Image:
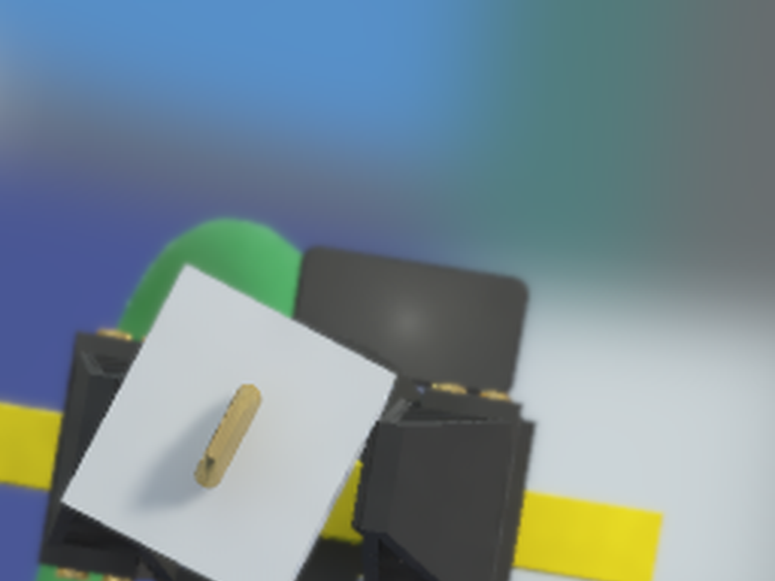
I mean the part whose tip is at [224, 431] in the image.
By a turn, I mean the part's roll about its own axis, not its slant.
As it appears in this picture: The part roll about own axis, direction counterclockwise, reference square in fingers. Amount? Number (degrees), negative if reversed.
-18.1

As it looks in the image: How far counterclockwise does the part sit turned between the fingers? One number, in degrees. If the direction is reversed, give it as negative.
-18.1

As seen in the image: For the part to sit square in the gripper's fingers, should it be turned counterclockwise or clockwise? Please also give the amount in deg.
18.1° counterclockwise

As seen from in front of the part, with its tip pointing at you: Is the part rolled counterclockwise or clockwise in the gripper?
clockwise
